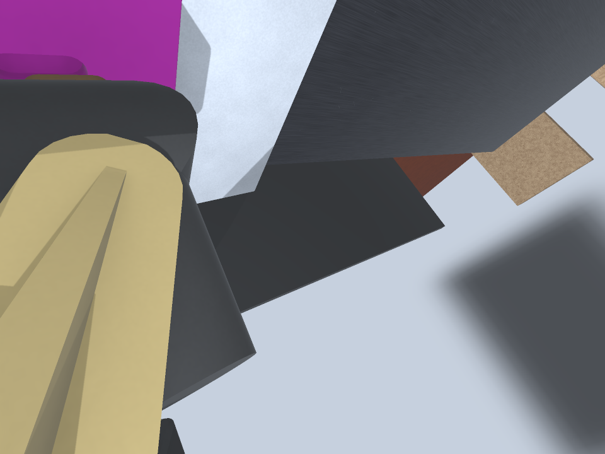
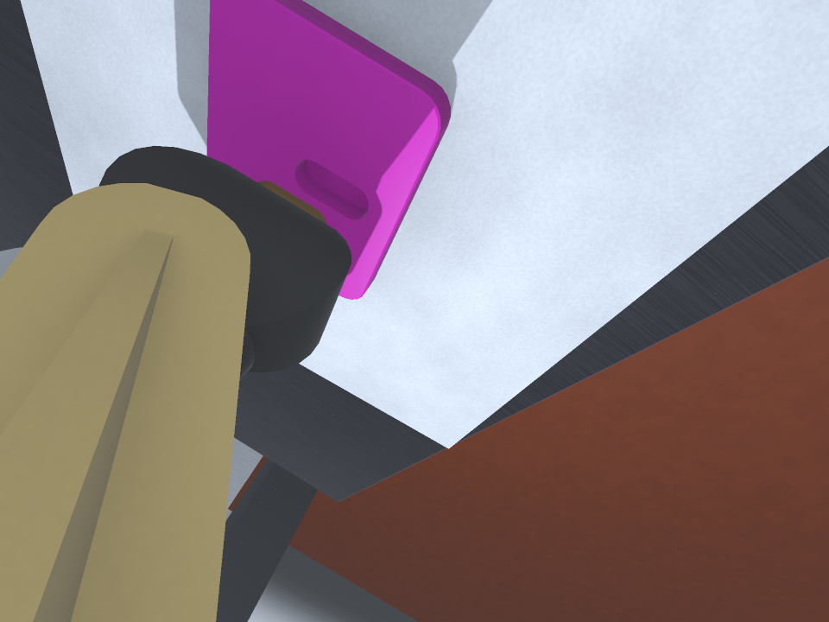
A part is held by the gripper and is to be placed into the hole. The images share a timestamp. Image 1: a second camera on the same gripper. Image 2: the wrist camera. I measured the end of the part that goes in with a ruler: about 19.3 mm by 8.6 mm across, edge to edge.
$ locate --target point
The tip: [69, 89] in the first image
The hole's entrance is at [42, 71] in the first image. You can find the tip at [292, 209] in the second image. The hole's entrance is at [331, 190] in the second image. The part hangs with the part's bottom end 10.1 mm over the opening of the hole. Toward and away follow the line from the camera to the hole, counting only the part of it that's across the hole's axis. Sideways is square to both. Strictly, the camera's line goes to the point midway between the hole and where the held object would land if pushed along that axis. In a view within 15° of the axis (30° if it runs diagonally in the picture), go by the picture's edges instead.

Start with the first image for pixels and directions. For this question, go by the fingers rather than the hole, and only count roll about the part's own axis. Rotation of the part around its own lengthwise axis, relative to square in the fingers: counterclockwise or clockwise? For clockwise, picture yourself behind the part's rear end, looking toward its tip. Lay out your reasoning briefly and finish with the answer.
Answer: Across its tip, its midline runs from [23, 89] to [110, 88]
Square in the fingers, that would run from [22, 86] to [110, 91]
So it's rolled about 5° counterclockwise
Answer: counterclockwise
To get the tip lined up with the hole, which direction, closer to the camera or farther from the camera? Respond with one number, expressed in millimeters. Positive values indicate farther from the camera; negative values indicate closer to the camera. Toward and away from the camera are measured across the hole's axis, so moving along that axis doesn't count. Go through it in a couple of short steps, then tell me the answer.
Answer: The first image: tip at [69, 89], hole at [42, 71]
The second image: tip at [292, 209], hole at [331, 190]
Let g be the gap along the axis, d the offset away from the first image's camera, and s the offset to the right in the first image
s ≈ 4.6 mm
In the first image it looks 3.9 mm out along the axis: 0.59 g + 0.8 d - 0.03 s = 3.9
In the second image it looks 9.8 mm out along the axis: 0.65 g - 0.68 d + 0.34 s = 9.8
Solving: g = 10.1 mm, d = -2.4 mm
Answer: 2.4
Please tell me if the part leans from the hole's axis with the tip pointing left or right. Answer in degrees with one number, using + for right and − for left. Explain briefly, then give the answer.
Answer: Tip at [69, 89]
50 mm back along its center line: [133, 254]
If it were straight, that would be at [131, 255]
The difference has a component of 2.5 px right
At about 5.56 px/mm, that's 2.5 / 5.56 = 0.4 mm
Its rear end leans asin(0.4 / 50) = 0° that way
Answer: 0
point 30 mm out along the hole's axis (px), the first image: [70, 157]
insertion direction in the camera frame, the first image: [-0.48, -0.82, 0.31]
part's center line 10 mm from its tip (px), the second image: [267, 231]
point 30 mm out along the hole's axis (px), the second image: [259, 258]
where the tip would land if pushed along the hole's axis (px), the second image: [313, 190]
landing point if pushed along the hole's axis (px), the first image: [60, 63]
